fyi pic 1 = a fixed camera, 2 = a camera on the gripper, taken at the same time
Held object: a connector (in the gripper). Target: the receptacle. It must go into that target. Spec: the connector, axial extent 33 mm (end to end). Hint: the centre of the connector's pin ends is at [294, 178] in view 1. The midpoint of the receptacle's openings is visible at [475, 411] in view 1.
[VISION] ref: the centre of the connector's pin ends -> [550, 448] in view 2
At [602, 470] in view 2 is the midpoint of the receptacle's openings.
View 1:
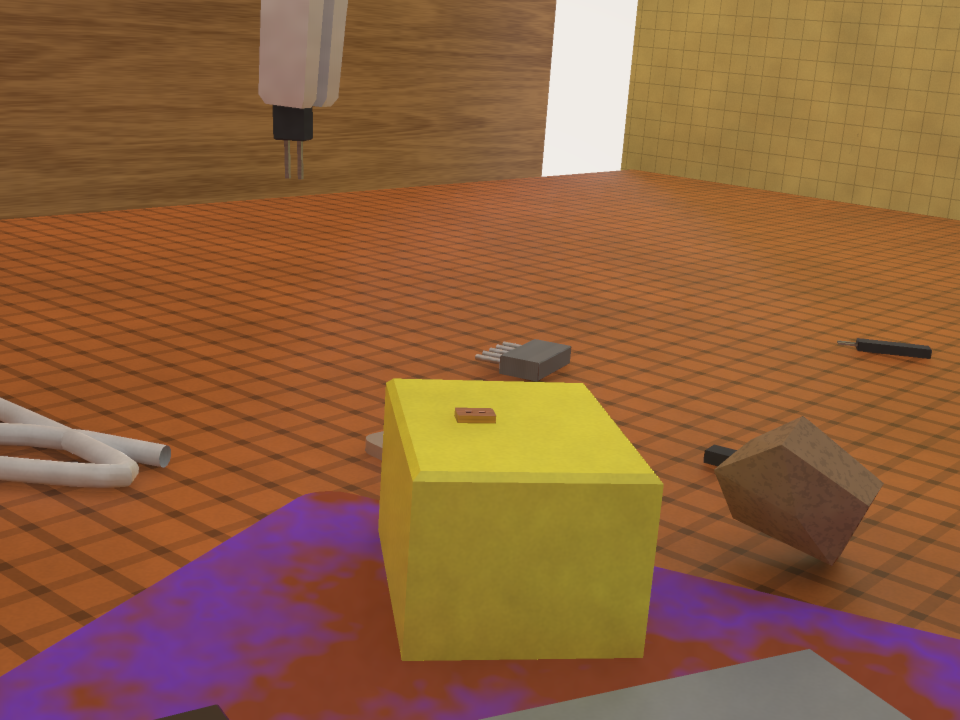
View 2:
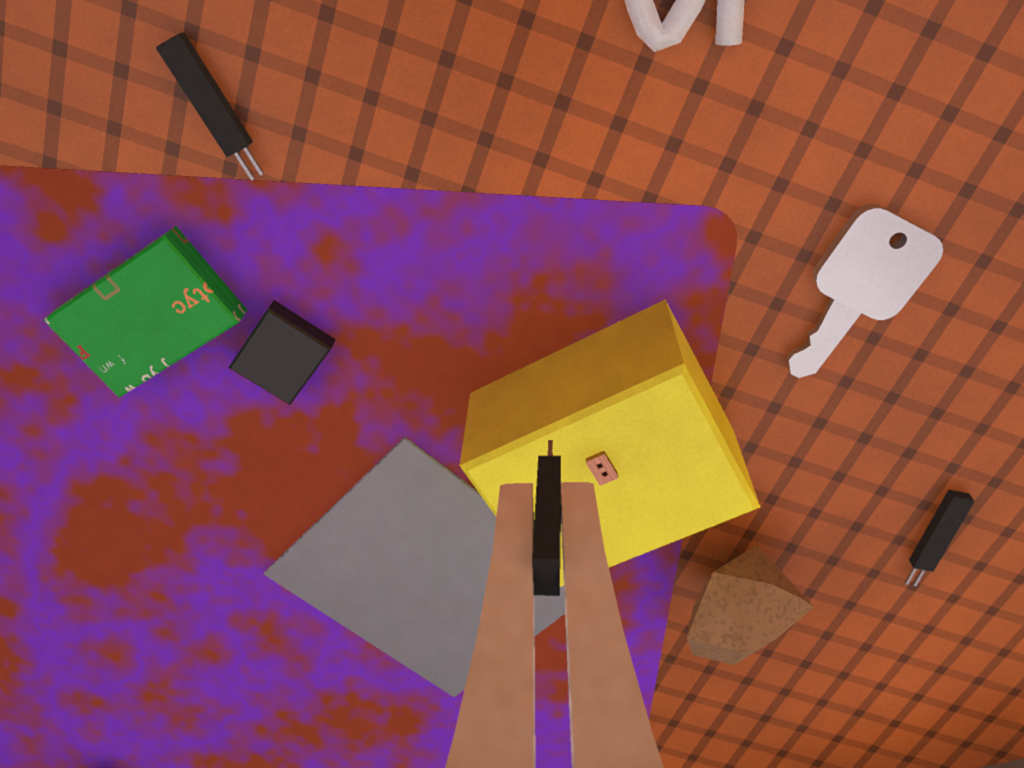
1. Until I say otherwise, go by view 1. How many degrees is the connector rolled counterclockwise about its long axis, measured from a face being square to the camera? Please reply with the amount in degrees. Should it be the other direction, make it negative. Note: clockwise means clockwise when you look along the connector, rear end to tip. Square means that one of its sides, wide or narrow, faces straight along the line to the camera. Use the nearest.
-27
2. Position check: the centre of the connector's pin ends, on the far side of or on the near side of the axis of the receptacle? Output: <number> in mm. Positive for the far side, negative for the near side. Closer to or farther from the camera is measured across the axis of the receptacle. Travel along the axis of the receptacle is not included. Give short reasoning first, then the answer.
View 1: tip at [294, 178], receptacle at [475, 411]
View 2: tip at [550, 448], receptacle at [602, 470]
Let g be the gap along the axis, d the offset away from view 1's camera, and s the offset to the right in view 1
s ≈ -35.5 mm
In view 1 it looks 39.3 mm out along the axis: 0.95 g + 0.31 d + 0.02 s = 39.3
In view 2 it looks -8.1 mm across the axis (right is positive): 0.96 d + 0.29 s = -8.1
Solving: g = 41.4 mm, d = 2.3 mm
Answer: +2.3
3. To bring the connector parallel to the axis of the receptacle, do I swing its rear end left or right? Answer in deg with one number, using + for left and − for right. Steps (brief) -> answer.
Tip at [294, 178]
10 mm back along its center line: [292, 122]
If it were straight, that would be at [296, 122]
The difference has a component of 3.1 px left
At about 5.69 px/mm, that's 3.1 / 5.69 = 0.5 mm
Its rear end leans asin(0.5 / 10) = 3° that way, so its tip points right
Answer: -3
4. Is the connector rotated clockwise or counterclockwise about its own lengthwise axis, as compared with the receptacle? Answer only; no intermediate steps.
Clockwise
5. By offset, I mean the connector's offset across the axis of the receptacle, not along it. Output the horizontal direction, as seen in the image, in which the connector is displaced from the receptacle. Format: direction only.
left
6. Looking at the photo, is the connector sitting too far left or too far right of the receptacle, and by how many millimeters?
Too far left, 35.5 mm
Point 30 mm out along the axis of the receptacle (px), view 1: [487, 255]
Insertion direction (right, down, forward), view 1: [-0.07, 0.96, 0.27]
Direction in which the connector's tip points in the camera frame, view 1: [-0.02, 0.96, 0.27]
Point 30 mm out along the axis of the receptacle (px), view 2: [610, 559]
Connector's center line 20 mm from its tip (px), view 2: [548, 520]
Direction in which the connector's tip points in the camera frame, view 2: [0.06, -0.45, 0.89]
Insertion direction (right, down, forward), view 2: [0.03, -0.49, 0.87]
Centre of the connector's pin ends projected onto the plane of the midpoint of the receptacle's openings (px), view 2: [549, 336]
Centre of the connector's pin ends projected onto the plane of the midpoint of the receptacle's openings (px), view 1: [287, 398]
